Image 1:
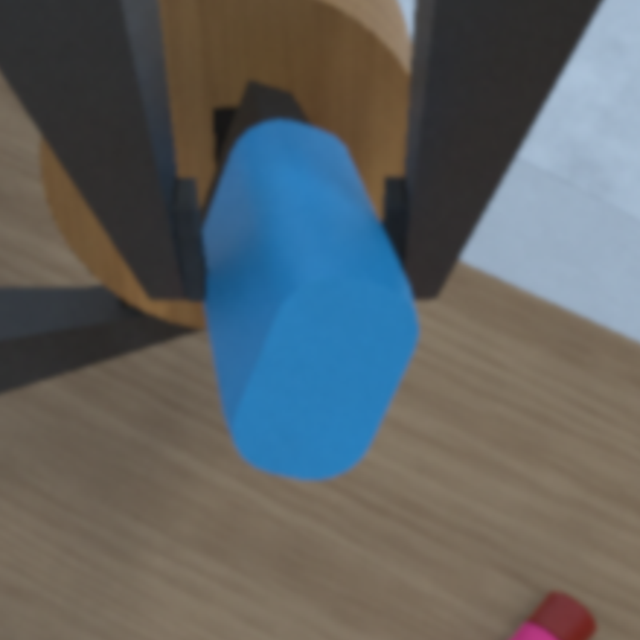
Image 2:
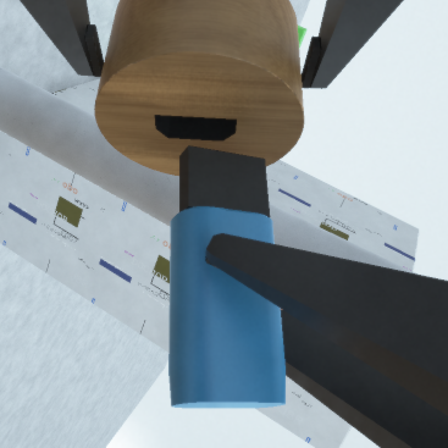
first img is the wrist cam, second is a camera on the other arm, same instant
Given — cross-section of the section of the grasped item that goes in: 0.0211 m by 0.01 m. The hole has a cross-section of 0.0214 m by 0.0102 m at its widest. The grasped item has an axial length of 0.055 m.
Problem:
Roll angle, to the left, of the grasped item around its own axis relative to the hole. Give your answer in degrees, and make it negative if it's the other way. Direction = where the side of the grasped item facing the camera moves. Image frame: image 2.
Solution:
-21.8
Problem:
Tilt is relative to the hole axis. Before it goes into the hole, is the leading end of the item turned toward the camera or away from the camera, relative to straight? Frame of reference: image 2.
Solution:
toward
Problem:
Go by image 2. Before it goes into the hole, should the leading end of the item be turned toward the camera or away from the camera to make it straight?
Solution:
away
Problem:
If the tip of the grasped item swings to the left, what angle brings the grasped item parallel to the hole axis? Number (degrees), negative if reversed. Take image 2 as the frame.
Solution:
-4.4
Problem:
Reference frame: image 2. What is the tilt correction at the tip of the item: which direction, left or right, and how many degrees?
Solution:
Right, 4.4°
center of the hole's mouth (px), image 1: (252, 176)
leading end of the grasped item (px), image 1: (256, 162)
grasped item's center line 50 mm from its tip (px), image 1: (316, 357)
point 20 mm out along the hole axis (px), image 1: (251, 250)
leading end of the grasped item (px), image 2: (219, 159)
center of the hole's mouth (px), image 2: (195, 128)
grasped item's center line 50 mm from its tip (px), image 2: (227, 378)
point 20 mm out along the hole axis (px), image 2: (190, 195)
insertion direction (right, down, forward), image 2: [0.05, -0.76, 0.65]
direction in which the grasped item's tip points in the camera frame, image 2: [-0.02, -0.83, 0.55]
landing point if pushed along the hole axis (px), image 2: (220, 131)
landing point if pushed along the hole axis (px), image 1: (256, 132)
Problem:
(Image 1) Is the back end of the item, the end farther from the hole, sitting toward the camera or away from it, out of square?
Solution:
Toward the camera
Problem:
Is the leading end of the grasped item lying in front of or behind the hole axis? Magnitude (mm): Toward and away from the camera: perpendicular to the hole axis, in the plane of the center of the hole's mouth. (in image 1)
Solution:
in front, 7 mm
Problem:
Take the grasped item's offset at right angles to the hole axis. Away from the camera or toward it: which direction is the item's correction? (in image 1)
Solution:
Away from the camera.
